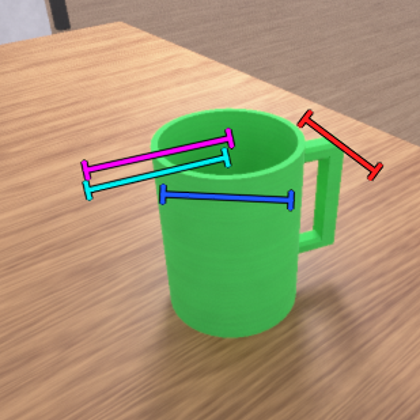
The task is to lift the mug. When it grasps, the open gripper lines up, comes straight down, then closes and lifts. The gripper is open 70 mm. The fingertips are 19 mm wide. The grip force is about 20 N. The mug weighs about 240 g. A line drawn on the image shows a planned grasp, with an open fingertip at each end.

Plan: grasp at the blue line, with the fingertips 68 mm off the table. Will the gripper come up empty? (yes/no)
yes
